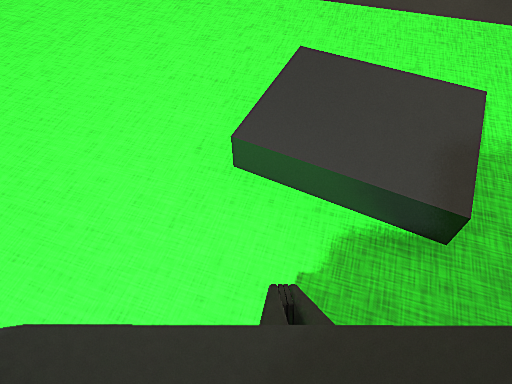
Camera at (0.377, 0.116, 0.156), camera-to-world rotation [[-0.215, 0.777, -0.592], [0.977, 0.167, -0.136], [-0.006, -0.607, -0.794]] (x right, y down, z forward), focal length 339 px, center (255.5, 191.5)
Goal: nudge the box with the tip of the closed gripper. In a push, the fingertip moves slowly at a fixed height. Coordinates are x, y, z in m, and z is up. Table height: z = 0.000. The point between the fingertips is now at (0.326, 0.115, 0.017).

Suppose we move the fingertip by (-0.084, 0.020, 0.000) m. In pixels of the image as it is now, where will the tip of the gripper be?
(344, 160)

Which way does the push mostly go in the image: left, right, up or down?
up

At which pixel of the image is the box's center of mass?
(361, 128)

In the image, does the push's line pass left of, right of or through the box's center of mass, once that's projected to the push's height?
Through it

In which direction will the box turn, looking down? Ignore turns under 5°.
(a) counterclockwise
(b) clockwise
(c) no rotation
c

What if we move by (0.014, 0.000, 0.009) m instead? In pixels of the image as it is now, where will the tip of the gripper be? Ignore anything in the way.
(277, 326)
